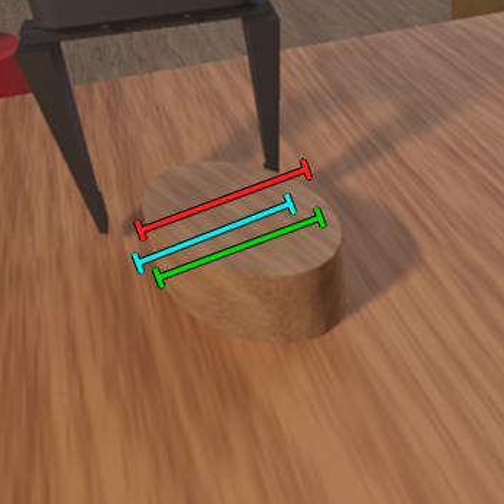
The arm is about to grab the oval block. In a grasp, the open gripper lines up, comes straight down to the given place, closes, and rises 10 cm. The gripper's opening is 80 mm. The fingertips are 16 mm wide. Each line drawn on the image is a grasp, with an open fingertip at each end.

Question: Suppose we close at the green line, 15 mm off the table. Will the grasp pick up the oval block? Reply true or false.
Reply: true
